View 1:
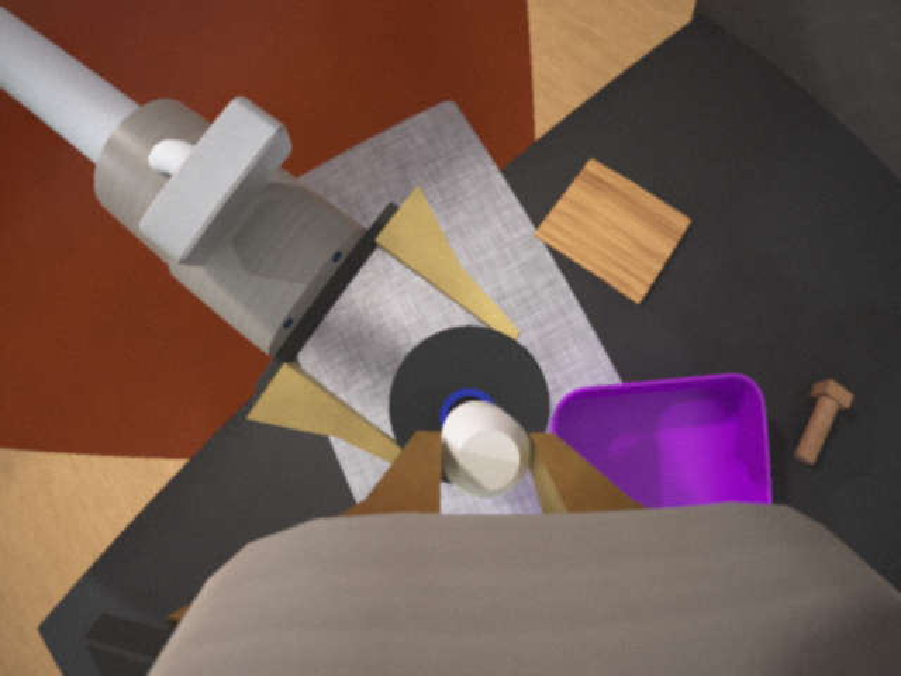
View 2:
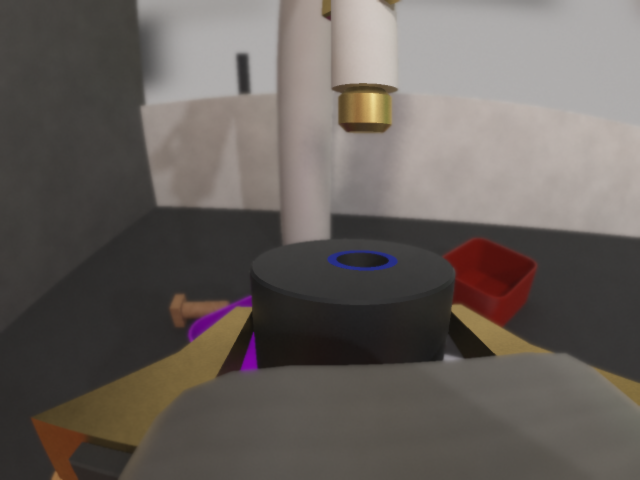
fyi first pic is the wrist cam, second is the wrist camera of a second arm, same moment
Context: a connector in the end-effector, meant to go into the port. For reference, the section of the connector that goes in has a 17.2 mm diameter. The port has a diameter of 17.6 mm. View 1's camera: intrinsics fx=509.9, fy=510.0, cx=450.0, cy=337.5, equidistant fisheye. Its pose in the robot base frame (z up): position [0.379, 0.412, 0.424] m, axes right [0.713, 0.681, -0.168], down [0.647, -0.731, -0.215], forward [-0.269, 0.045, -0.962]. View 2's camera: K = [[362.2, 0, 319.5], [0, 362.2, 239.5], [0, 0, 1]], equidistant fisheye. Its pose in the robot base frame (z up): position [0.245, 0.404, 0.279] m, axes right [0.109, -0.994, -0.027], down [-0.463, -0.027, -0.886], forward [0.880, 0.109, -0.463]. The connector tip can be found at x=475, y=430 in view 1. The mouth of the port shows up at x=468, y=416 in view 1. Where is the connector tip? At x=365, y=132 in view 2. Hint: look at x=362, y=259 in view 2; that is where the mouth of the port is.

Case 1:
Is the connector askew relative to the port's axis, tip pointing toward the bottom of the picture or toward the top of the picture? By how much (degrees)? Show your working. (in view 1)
Tip at x=475, y=430
50 mm back along its center line: x=487, y=457
If it were straight, that would be at x=488, y=458
The difference has a component of 1.0 px toward the top of the picture
At about 4.22 px/mm, that's 1.0 / 4.22 = 0.2 mm
Its tail end leans asin(0.2 / 50) = 0° that way
Final answer: 0°
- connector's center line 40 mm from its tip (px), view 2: x=363, y=14
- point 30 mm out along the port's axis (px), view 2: x=364, y=168
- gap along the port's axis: 41.6 mm
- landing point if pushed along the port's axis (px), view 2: x=362, y=259
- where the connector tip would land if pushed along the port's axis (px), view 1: x=468, y=416

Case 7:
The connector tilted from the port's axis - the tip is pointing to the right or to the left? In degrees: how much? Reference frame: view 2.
0°
